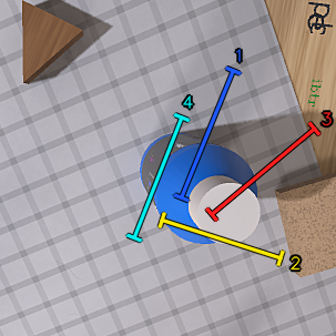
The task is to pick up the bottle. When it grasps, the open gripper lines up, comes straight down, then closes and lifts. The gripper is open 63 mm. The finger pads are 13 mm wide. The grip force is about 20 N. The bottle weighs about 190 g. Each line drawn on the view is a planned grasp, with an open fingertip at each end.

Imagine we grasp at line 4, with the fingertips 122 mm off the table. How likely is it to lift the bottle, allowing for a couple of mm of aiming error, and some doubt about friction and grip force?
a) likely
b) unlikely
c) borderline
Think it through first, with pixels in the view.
Open fingertips: (134, 237) and (181, 117)
Way in: clear.
Between the pads: nothing. They close 10 mm to the side of it.
Answer: b
